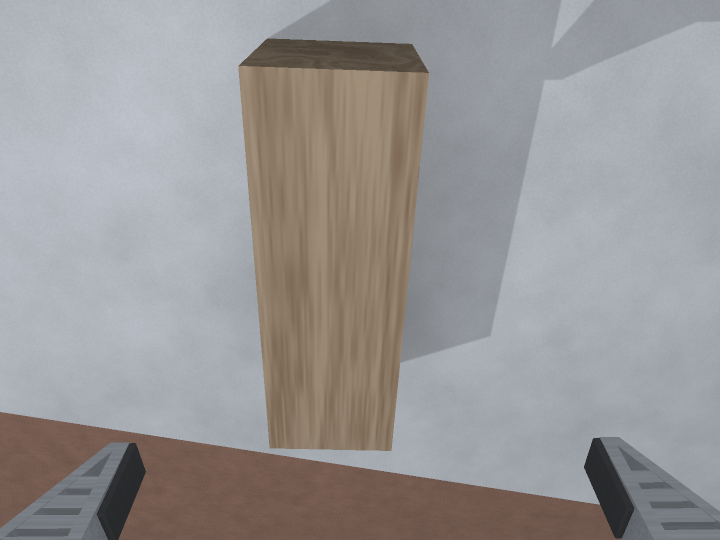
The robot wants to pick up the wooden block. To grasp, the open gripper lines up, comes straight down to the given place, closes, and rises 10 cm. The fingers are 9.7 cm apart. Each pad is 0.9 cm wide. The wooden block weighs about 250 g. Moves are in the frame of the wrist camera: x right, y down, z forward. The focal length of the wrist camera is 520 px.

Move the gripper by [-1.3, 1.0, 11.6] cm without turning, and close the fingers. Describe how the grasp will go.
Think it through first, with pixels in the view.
Open fingertips: [222, 385] and [441, 383]
Their height above the table: 3.1 cm
Way in: clear.
The fingers overlap it by 2.1 cm from their tips.
Width at the pads: 5.1 cm
Once gripped, the pads press on it head-on.
Weight: about 250 g
Center of mass: [334, 263], 5.9 cm horizontally from the middle of where it's gripped
The pads can hold that.
Answer: It's held firmly, and lifts cleanly.
